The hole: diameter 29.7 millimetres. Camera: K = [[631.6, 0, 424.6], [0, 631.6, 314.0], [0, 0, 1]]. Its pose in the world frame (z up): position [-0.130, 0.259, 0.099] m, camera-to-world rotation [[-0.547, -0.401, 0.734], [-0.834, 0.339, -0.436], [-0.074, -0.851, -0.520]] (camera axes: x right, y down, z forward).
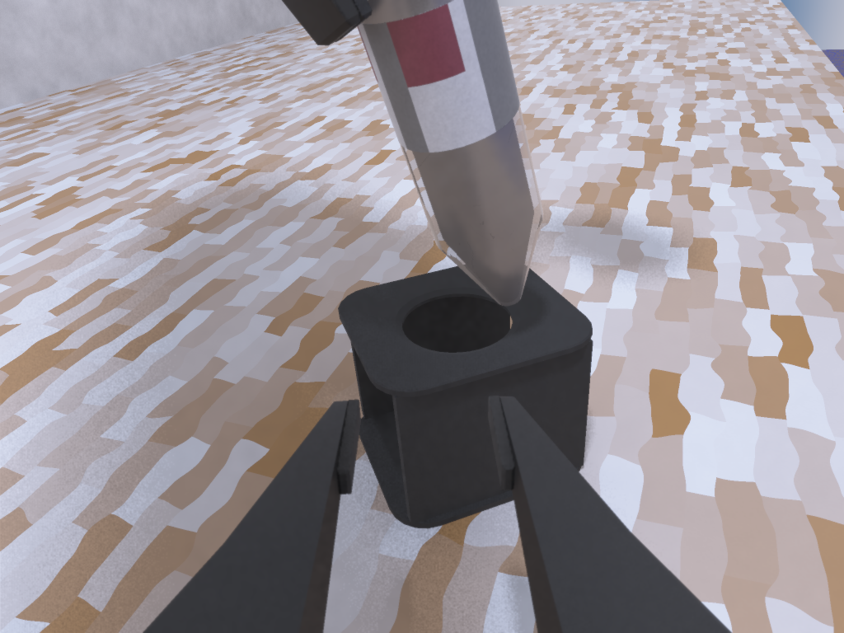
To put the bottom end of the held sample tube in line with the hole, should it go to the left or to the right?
Left
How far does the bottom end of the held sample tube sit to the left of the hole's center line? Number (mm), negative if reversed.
-13.8
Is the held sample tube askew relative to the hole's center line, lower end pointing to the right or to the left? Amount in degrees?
Right, 12 degrees
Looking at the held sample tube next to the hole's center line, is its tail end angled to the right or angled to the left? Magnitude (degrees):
Left, 12 degrees
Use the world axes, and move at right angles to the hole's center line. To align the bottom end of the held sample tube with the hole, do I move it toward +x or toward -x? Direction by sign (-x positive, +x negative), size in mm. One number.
-11.1
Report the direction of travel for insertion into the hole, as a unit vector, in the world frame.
[0.00, 0.00, -1.00]
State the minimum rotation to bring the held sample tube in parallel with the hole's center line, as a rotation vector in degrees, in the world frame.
[16, 1, 0]
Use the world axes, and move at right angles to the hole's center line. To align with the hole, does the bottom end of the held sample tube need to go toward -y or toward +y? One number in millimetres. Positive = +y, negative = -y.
9.0
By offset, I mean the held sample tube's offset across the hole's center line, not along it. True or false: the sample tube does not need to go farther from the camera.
False
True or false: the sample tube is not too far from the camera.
True
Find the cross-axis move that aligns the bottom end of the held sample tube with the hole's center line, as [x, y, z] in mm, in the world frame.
[11.1, 9.0, 0.0]
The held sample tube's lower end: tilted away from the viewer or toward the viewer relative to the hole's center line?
Away
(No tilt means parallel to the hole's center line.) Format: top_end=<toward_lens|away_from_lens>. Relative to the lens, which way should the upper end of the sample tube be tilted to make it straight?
top_end=away_from_lens
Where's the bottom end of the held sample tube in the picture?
(509, 297)
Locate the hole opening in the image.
(456, 318)
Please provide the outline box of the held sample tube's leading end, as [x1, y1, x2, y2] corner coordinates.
[496, 289, 521, 306]
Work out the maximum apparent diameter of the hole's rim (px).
110 px
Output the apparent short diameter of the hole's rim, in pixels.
58 px
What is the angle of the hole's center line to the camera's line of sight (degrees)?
58 degrees
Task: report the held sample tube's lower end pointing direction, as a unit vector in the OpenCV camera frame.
[0.30, 0.72, 0.63]
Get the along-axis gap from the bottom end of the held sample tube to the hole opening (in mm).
7.9 mm
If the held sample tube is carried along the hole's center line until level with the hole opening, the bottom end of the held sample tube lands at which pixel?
(509, 323)
